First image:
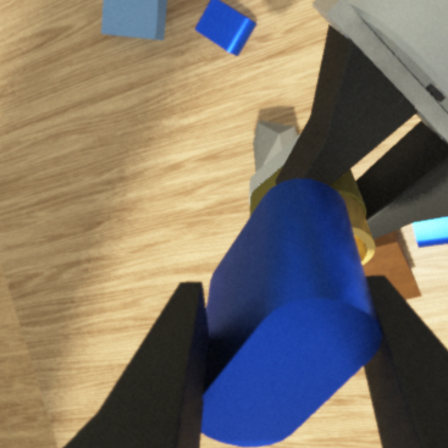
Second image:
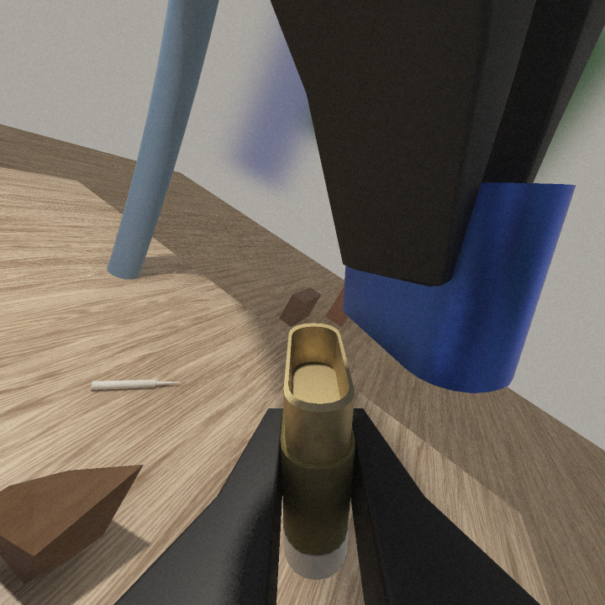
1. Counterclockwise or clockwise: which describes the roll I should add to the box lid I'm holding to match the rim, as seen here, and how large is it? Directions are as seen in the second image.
Clockwise, 16.6°.

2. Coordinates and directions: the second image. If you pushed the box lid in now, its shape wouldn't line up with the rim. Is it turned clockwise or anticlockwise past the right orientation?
It's turned anticlockwise past it.

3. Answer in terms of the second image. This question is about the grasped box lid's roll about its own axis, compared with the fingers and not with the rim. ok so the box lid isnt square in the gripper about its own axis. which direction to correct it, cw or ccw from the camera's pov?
ccw

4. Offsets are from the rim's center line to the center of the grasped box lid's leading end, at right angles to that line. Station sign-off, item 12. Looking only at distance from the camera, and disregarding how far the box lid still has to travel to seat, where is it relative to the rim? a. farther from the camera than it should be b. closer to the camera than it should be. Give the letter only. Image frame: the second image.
b

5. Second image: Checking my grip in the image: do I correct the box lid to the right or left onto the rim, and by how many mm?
Left, 21.7 mm
